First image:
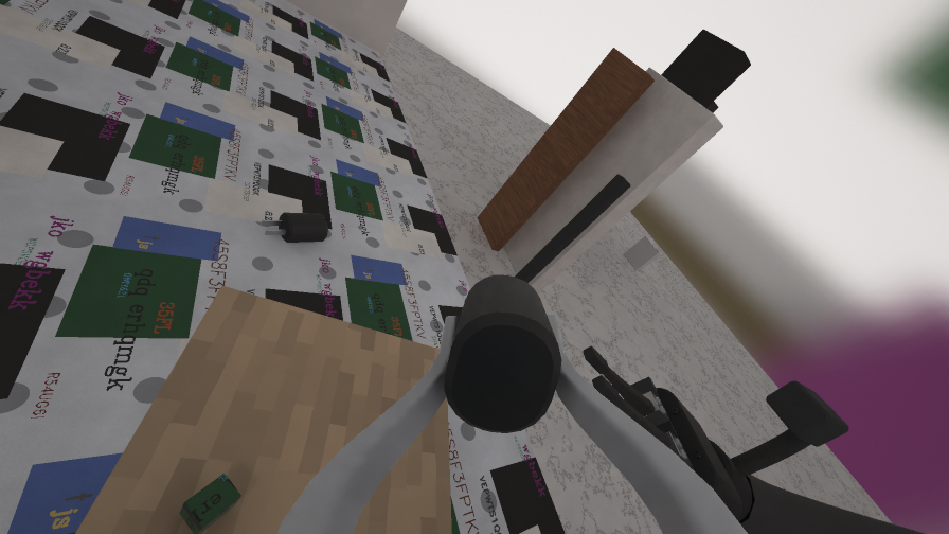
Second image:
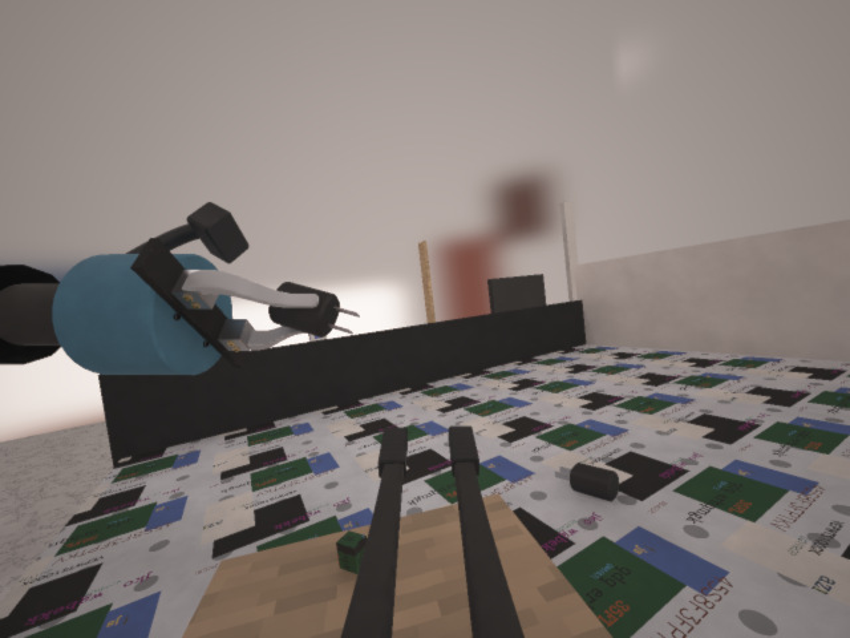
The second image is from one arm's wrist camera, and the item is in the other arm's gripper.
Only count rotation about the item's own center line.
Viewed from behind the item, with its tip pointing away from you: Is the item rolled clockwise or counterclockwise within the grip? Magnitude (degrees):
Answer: Clockwise, 15 degrees
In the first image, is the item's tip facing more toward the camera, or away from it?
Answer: Away
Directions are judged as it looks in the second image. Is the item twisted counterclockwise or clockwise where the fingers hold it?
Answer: Counterclockwise
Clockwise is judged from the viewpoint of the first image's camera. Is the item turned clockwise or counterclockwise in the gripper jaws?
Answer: Clockwise
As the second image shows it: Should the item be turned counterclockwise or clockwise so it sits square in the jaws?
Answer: Clockwise
